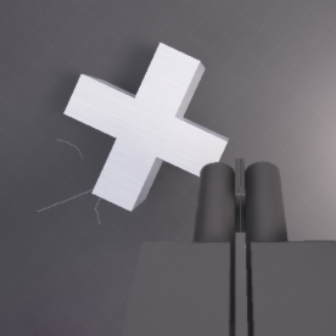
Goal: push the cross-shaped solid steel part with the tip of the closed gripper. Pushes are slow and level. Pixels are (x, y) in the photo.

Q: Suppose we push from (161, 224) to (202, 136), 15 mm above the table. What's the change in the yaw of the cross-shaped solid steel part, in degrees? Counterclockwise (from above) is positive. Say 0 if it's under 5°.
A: 23
